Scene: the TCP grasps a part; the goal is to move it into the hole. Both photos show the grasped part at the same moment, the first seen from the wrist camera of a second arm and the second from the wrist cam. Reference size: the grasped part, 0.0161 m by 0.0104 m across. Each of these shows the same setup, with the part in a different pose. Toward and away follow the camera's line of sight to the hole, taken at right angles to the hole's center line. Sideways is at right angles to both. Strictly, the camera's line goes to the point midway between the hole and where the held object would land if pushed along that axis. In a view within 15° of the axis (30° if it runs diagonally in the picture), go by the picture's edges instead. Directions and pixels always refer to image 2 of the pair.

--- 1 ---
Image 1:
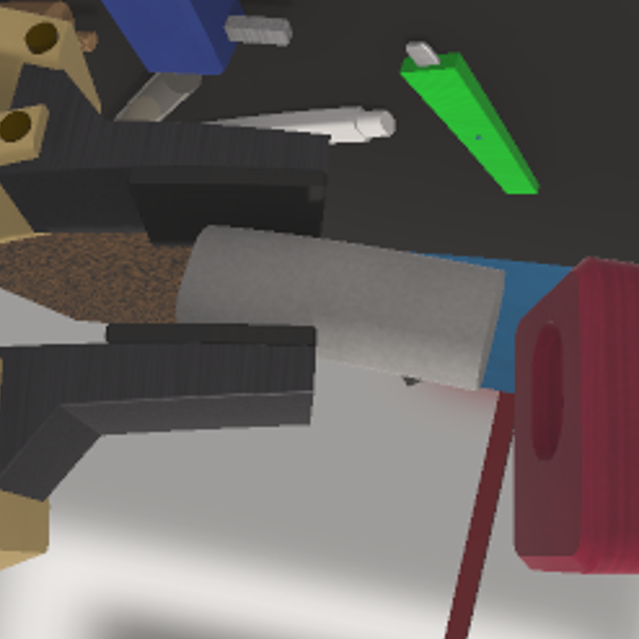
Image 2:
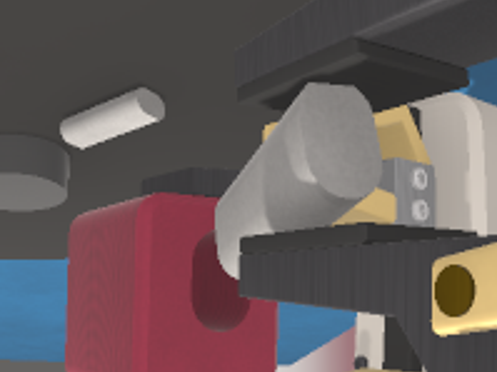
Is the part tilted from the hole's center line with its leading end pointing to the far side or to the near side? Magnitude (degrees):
14° to the far side
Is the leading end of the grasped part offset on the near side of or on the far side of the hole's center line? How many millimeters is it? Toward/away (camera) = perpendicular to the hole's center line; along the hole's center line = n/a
1 mm to the far side
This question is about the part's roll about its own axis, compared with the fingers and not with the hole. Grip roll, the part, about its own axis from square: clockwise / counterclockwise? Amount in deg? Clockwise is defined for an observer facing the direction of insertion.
2° counterclockwise
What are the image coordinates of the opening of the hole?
(222, 280)
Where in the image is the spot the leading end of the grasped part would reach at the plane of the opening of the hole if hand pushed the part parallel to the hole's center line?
(222, 238)

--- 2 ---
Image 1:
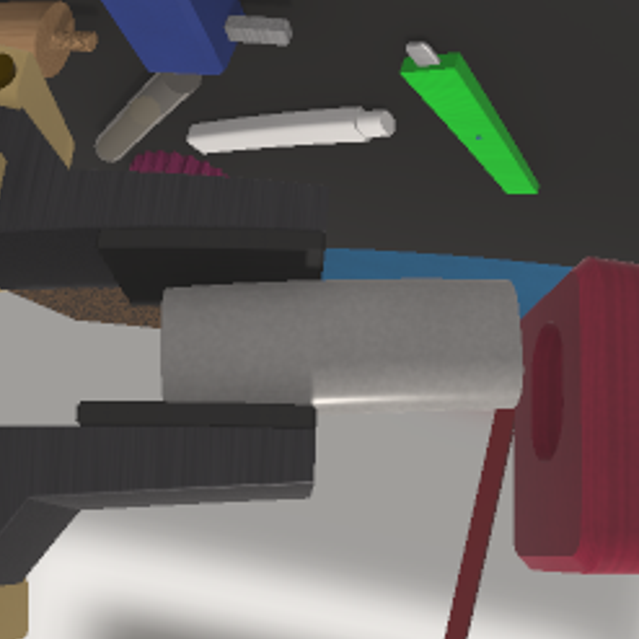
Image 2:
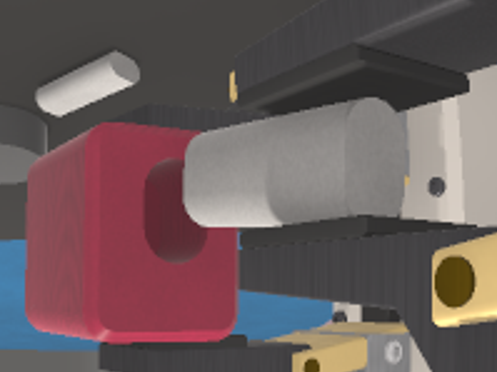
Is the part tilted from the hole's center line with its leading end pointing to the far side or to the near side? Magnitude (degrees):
1° to the far side
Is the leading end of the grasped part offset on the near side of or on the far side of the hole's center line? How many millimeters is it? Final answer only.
5 mm to the far side
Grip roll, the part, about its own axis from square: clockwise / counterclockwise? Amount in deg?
0°
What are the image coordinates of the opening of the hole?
(176, 210)
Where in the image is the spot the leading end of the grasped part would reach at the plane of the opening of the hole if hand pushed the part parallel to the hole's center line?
(193, 184)

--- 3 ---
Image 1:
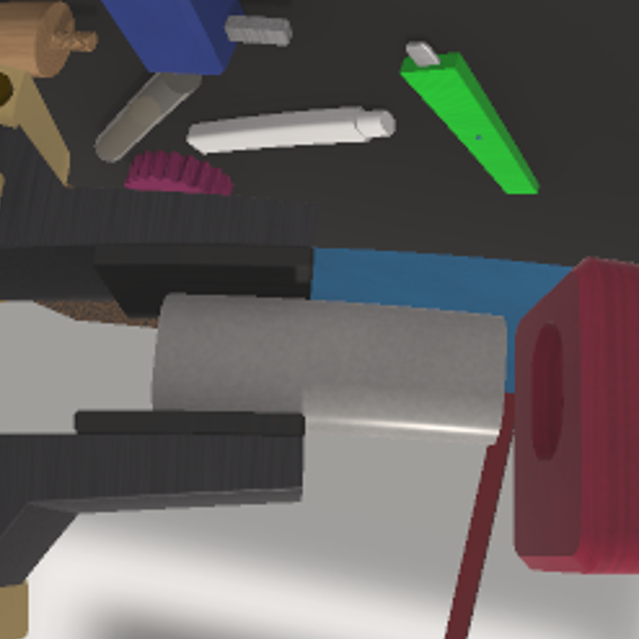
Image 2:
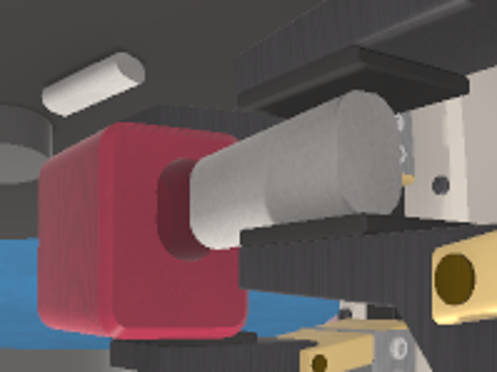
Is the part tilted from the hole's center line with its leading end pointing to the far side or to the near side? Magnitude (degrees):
3° to the far side
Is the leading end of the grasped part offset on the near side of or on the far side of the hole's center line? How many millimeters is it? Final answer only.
2 mm to the far side
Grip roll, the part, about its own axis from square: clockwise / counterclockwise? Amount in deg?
2° clockwise
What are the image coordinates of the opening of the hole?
(188, 209)
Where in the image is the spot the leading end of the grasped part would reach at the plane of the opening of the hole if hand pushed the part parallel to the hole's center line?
(196, 206)

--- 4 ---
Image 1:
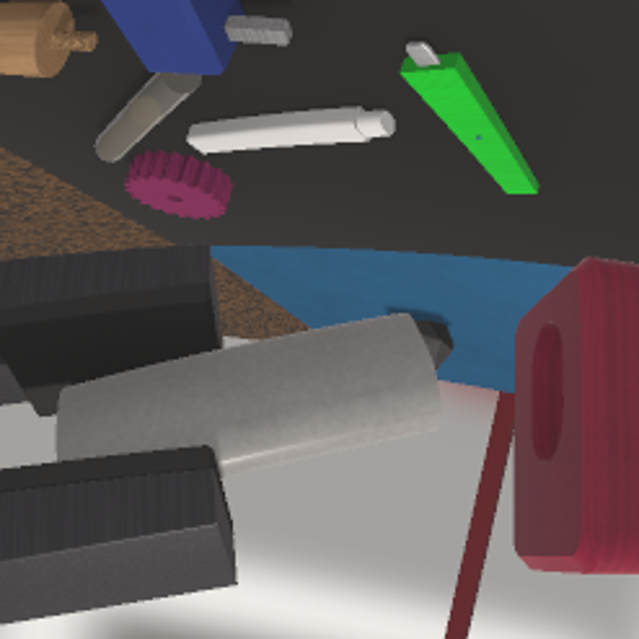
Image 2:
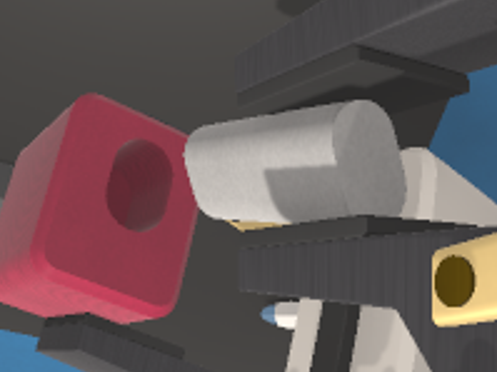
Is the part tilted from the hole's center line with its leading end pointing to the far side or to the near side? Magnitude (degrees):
10° to the far side
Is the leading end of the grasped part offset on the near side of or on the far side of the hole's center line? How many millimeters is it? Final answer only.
4 mm to the far side
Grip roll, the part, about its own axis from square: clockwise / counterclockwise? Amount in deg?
21° counterclockwise
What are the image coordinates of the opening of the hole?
(140, 184)
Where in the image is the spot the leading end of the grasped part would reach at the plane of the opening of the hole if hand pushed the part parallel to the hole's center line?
(167, 195)

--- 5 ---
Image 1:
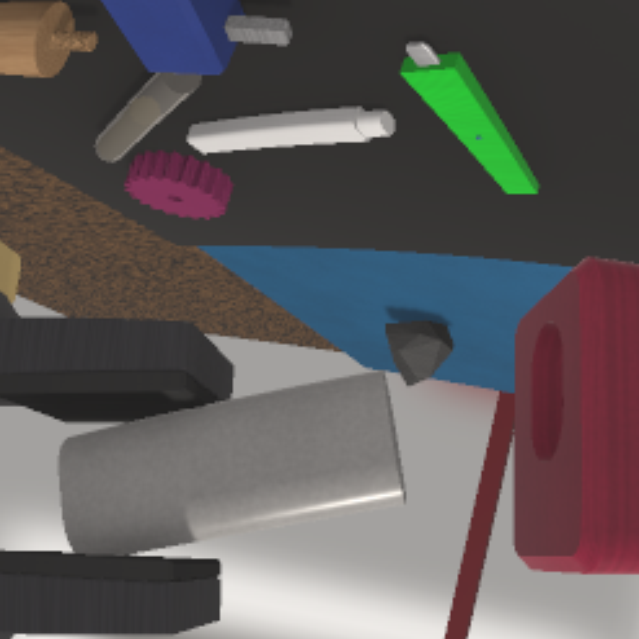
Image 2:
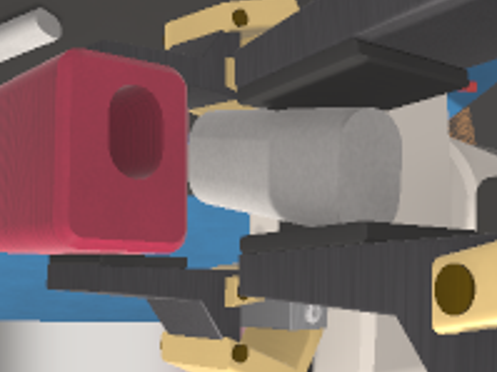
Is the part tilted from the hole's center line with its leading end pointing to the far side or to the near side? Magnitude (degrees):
15° to the far side
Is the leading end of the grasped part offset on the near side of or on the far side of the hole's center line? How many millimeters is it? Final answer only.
1 mm to the far side
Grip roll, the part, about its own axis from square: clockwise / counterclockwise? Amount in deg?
3° counterclockwise
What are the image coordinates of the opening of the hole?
(136, 131)
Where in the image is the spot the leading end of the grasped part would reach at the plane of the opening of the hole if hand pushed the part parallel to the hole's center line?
(149, 170)
